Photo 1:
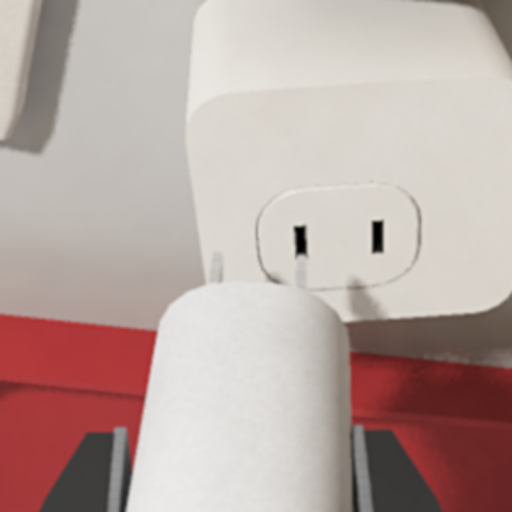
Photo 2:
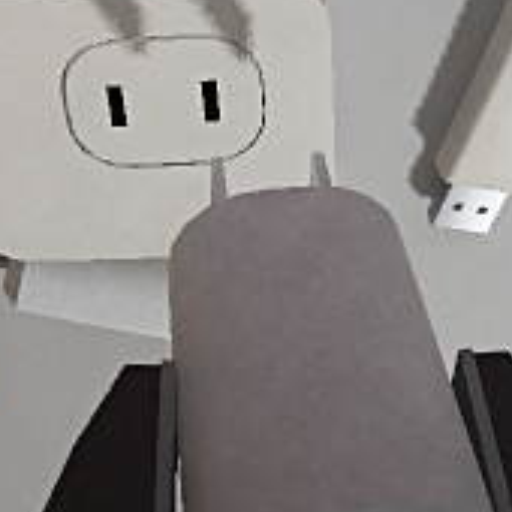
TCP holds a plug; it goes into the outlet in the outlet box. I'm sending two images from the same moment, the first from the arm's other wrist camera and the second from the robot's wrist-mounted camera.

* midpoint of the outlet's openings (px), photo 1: [339, 239]
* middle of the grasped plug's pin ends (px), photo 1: [259, 267]
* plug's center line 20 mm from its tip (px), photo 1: [252, 360]
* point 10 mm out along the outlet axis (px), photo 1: [344, 278]
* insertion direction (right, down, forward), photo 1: [-0.01, -0.68, 0.73]
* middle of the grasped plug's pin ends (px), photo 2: [266, 172]
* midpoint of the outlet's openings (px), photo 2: [163, 104]
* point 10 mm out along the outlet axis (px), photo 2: [160, 149]
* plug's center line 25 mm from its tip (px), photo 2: [292, 311]
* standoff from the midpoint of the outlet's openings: 1.10 cm
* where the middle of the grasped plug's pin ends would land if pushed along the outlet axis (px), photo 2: [262, 121]
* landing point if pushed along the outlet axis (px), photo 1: [258, 225]

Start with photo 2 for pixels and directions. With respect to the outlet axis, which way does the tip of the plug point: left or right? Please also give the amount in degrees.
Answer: 4° left

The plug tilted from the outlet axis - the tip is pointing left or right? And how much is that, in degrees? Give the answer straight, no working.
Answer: 4° left

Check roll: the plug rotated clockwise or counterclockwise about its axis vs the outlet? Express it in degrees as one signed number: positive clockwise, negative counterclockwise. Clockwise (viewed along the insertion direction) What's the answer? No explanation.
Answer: 5

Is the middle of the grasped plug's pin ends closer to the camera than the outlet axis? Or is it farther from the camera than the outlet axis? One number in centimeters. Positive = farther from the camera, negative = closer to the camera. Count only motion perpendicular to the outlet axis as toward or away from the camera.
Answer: 0.31

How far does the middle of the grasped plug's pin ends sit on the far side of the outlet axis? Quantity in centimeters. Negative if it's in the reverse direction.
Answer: 0.31

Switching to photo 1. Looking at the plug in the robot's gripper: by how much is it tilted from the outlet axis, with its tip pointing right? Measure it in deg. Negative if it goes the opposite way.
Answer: 4

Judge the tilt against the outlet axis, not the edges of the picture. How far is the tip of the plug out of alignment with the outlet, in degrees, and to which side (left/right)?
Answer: 4 degrees, right
